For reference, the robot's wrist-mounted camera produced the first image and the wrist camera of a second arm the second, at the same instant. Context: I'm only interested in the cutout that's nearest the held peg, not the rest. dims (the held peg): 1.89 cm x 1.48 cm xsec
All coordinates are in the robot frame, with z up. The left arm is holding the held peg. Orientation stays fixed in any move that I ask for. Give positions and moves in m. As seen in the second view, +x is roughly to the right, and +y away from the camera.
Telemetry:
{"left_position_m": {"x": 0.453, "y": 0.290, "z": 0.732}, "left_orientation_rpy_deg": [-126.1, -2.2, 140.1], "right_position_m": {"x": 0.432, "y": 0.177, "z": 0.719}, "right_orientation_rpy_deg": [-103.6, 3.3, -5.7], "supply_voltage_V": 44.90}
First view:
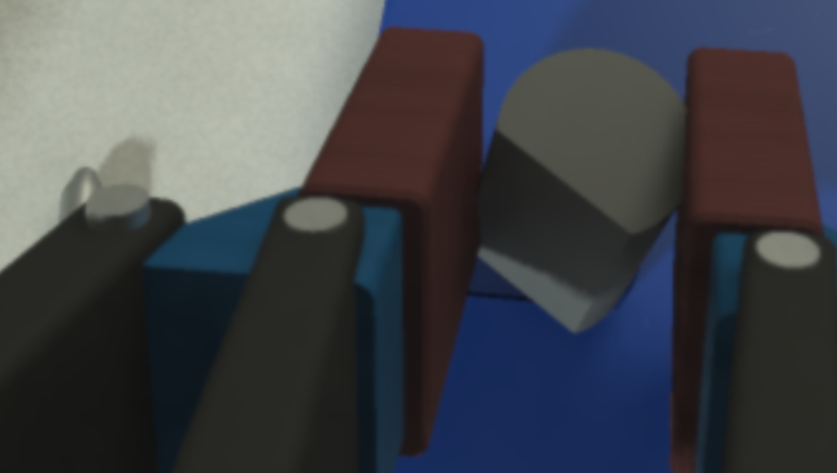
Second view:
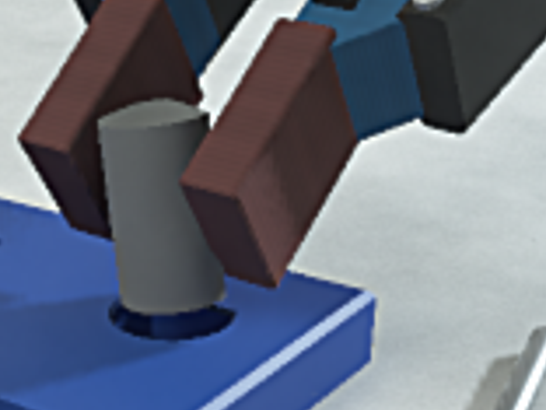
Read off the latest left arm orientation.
[-126.1, -2.2, 140.1]
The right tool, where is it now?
{"x": 0.432, "y": 0.177, "z": 0.719}
